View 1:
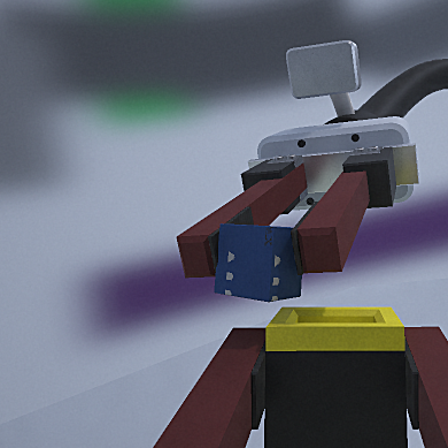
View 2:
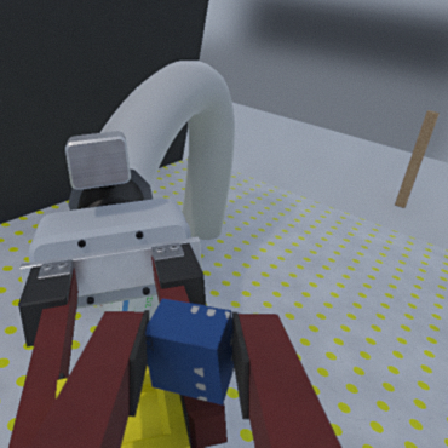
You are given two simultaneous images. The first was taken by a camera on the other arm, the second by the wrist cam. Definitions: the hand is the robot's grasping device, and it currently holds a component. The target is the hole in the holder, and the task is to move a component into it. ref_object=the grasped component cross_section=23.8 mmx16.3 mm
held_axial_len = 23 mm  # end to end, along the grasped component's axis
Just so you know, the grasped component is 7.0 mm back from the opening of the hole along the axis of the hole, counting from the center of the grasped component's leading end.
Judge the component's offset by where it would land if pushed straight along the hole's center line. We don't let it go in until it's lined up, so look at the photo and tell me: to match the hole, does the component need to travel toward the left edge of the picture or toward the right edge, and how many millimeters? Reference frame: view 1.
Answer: Toward the right edge, 26.1 mm
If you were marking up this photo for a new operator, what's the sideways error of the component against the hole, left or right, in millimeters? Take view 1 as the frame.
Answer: Left, 26.1 mm
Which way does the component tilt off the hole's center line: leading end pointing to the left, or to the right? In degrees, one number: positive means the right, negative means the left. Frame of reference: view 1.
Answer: -3
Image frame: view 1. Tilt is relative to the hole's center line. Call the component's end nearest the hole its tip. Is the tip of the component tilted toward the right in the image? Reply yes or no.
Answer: no
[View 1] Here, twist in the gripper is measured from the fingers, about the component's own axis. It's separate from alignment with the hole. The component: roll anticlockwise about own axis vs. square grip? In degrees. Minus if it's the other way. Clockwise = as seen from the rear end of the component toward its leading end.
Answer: -19
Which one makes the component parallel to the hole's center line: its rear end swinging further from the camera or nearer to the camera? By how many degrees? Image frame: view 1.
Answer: 0°
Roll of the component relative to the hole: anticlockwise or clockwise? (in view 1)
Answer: Clockwise
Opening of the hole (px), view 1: (335, 315)
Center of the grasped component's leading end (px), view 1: (257, 294)
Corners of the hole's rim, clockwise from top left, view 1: (298, 310), (373, 310), (378, 321), (292, 321)
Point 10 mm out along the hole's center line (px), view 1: (335, 284)
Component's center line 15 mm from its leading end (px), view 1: (260, 249)
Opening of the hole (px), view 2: (117, 410)
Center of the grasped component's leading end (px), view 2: (194, 375)
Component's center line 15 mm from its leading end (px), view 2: (189, 340)
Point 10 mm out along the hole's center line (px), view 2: (114, 388)
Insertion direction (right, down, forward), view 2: [0.06, 0.92, 0.38]
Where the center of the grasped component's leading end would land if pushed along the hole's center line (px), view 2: (195, 390)
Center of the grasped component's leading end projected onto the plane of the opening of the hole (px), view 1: (257, 316)
